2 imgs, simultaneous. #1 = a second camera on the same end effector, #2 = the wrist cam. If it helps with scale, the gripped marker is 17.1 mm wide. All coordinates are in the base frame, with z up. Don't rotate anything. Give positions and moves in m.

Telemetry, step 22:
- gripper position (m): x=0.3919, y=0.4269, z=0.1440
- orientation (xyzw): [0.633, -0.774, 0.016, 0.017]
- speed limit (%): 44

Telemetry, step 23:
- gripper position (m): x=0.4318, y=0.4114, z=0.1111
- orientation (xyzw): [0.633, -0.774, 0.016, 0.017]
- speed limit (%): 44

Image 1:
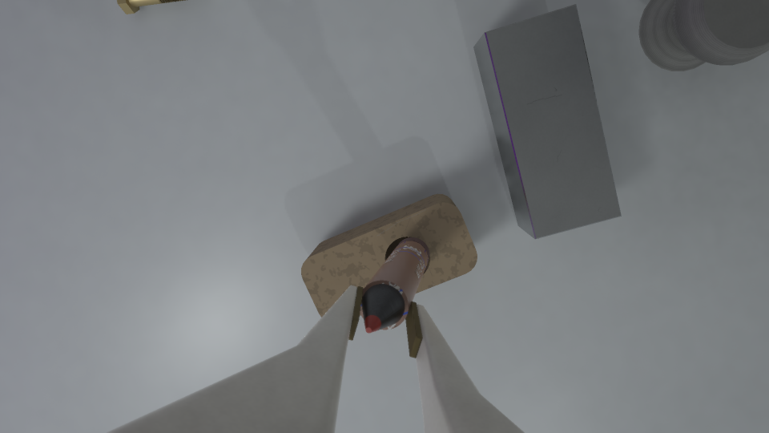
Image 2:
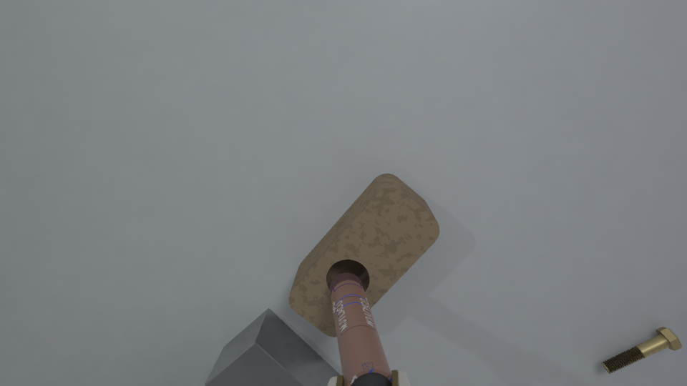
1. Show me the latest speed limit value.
44%
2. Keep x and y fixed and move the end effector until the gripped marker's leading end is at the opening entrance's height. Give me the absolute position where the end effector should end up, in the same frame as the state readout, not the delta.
x=0.4318, y=0.4114, z=0.1099
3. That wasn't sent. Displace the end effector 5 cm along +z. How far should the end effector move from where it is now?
x=0.0000, y=0.0000, z=0.0500
